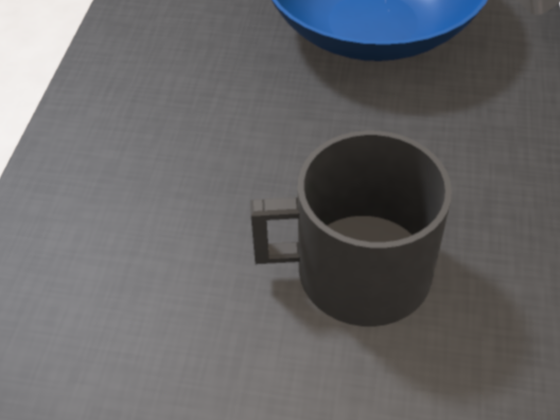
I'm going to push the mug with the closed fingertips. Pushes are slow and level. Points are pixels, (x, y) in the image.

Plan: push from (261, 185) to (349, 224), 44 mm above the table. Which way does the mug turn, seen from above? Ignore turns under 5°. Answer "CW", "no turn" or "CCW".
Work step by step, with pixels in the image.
In the image, it goes mostly right.
The center of mass is at (359, 237). Projected to the push's height, it's at (360, 227).
The push's line passes through the center of mass.
Pushing right, through the center of mass, slides it with almost no turn.
Answer: no turn
